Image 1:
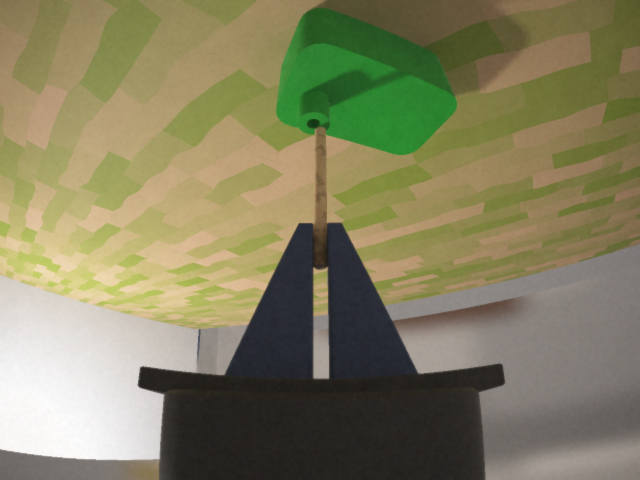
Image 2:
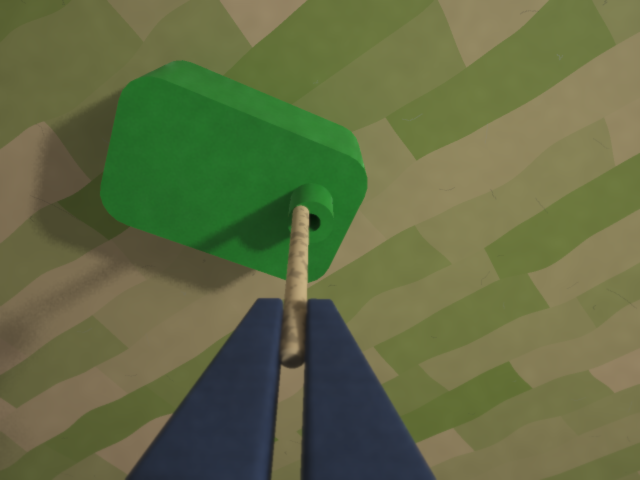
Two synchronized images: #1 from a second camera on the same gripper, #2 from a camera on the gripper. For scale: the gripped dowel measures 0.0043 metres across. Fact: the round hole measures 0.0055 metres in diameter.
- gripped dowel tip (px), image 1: (320, 129)
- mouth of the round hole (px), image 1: (313, 123)
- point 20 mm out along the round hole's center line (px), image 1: (313, 164)
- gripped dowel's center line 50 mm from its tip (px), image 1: (320, 247)
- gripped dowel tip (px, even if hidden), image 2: (300, 212)
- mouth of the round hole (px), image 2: (310, 222)
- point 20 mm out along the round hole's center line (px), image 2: (309, 260)
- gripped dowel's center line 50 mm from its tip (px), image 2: (293, 333)
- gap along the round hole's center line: 0.2 mm
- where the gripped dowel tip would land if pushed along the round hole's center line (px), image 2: (301, 211)
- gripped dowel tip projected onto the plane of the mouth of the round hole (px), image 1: (320, 129)

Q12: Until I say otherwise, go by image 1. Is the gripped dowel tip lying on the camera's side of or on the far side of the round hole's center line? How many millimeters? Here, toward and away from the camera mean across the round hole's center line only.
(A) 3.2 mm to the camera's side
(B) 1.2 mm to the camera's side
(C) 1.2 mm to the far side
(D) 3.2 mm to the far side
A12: D

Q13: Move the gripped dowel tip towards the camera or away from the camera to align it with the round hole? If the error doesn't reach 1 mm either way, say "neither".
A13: towards

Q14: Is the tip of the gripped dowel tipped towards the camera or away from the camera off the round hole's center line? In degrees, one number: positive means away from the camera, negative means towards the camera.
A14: 0

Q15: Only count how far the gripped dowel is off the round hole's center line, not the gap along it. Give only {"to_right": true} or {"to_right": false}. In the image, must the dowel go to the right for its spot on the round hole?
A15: {"to_right": false}
